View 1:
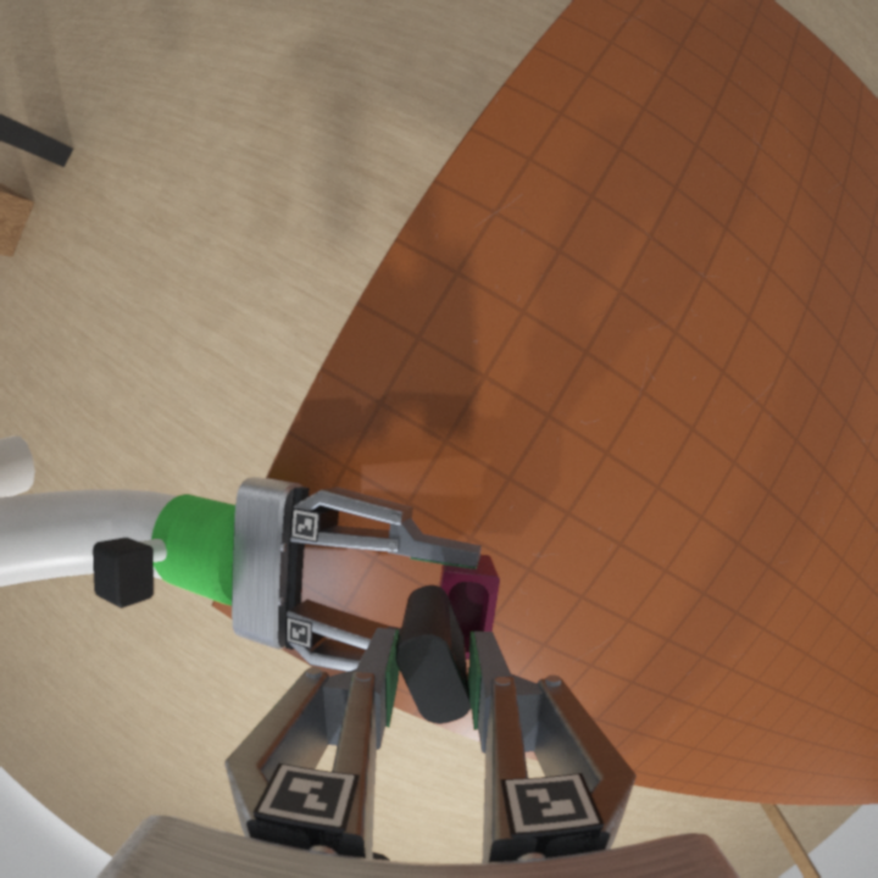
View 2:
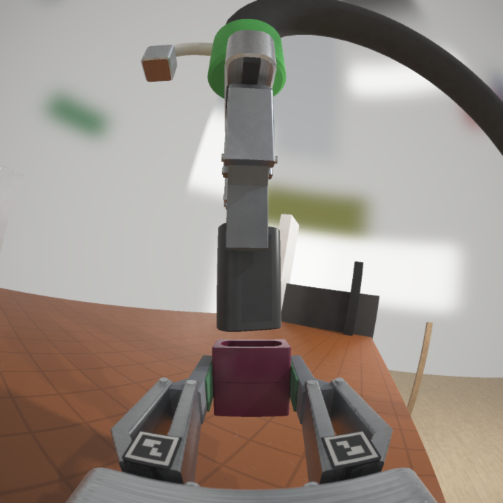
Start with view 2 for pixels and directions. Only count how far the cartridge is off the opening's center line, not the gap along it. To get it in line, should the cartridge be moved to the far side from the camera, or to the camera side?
To the far side from the camera, 15.1 mm.
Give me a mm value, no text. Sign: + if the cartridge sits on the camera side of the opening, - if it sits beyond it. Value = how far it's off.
15.1
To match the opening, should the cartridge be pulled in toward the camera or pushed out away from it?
Pushed out
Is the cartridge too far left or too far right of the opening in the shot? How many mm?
Left, 1.2 mm
